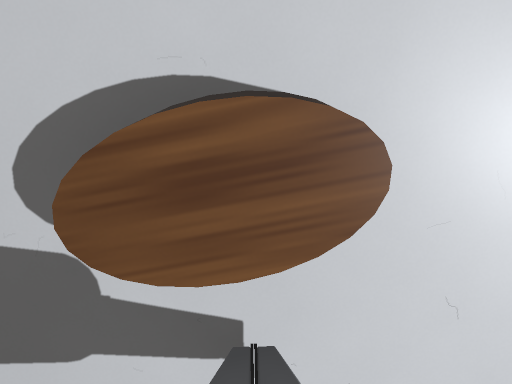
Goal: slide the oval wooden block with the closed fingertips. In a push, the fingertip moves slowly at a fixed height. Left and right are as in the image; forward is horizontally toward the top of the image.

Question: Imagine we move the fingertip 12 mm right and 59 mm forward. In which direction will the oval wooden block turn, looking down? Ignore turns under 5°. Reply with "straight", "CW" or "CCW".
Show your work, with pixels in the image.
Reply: The push goes from (254, 363) to (307, 144).
In the image, it goes mostly up.
The center of mass is at (223, 184).
The push's line passes right of the center of mass.
Pushing up, right of the center of mass, turns it counterclockwise.
Answer: CCW
